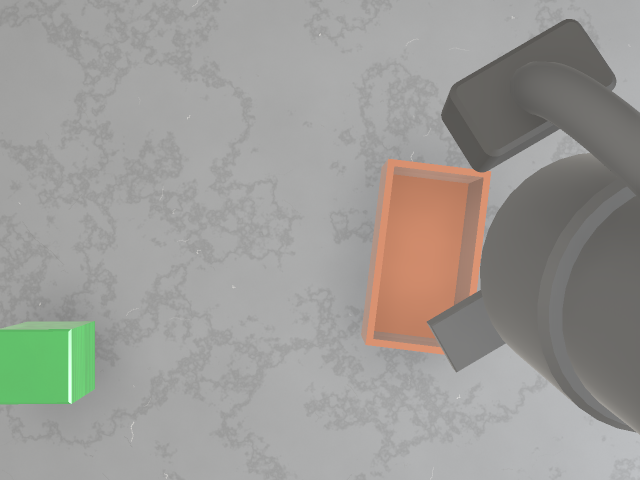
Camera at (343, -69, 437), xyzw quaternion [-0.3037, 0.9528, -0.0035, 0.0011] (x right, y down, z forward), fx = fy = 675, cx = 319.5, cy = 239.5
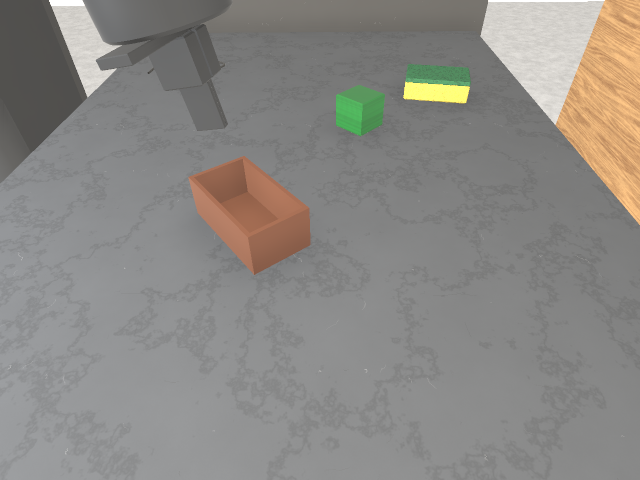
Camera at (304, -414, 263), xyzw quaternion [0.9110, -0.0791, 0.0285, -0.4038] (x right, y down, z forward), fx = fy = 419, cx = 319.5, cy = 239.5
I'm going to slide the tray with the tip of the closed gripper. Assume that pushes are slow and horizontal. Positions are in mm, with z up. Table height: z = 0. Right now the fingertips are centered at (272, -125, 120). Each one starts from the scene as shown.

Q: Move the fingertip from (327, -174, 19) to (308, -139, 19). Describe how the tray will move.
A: It slides along with almost no turn.

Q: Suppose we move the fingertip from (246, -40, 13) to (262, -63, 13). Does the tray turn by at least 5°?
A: No

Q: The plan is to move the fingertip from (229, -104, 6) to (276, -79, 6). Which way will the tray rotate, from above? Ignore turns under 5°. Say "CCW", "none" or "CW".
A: CW

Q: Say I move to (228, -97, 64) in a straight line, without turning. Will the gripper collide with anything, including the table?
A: No

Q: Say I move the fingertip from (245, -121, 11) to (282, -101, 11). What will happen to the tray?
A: It slides along with almost no turn.

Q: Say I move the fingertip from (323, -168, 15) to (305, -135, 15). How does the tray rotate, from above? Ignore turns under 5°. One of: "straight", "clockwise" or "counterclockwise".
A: straight

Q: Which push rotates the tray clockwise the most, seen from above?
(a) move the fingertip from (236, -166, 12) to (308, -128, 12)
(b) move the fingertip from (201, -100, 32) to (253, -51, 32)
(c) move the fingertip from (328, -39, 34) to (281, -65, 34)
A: (b)

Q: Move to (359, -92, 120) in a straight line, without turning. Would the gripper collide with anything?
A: No

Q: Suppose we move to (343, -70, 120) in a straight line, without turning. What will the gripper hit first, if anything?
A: Nothing
